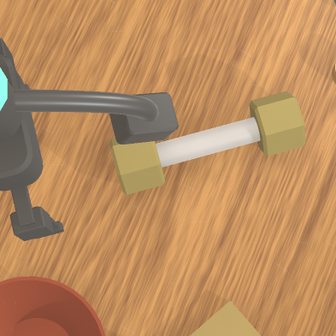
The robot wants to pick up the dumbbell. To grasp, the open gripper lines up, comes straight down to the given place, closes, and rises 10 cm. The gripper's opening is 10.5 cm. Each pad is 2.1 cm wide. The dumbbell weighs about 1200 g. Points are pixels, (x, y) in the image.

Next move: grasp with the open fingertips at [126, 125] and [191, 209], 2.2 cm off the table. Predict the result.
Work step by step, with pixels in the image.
Way in: clear.
The fingers overlap it by 2.9 cm from their tips.
Width at the pads: 6.1 cm
Once gripped, the pads press on it about 10° from head-on.
Weight: about 1200 g
Center of mass: [207, 142], 5.6 cm horizontally from the middle of where it's gripped
That's more twist than the pads can resist.
Answer: It swings in the fingers, since they grip too far from its center of mass.
